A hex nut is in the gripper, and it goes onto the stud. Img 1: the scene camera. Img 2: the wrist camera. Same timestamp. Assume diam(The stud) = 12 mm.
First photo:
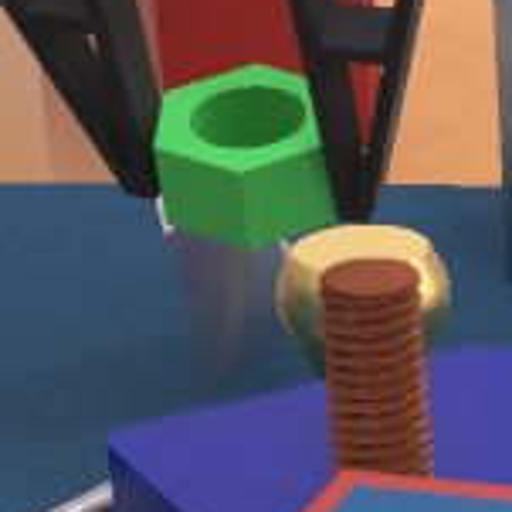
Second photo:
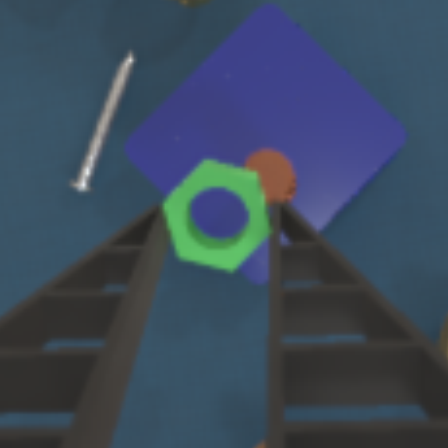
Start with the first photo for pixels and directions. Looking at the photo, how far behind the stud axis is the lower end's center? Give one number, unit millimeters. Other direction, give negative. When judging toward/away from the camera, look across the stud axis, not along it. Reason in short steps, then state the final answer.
Lower end at (259, 195), stud at (369, 273)
Gap along the axis ≈ 11.7 mm
Pushed straight on, it lands at (268, 293)
Its miss has a component of 13.6 px toward the viewer
Scale that way ≈ 3.14 px/mm
Offset = 13.6 / 3.14 = 4.3 mm
Final answer: -4.3

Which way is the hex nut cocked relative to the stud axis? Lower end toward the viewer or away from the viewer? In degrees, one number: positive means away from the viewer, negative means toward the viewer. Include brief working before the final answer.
If it were straight, the hex nut would be seen about 71° from end-on
It's seen about 57° from end-on
Its top leans 71 - 57 = 14° toward the viewer, so its lower end points away from the viewer
Final answer: 14

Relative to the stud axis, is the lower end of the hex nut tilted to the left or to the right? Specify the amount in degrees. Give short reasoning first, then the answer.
Lower end at (259, 195)
10 mm back along its center line: (248, 118)
If it were straight, that would be at (251, 109)
The difference has a component of 3.5 px to the left
At about 9.29 px/mm, that's 3.5 / 9.29 = 0.4 mm
Its top leans asin(0.4 / 10) = 2° that way, so its lower end points to the right
Final answer: 2° right
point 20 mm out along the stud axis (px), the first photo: (356, 106)
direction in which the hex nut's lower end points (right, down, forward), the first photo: [-0.03, 0.77, 0.64]
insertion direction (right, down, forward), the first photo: [-0.01, 0.90, 0.43]
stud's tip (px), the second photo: (267, 175)
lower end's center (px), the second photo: (220, 209)
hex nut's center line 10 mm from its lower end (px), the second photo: (217, 218)
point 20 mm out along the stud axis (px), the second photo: (260, 165)
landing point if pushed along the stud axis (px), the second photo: (227, 212)
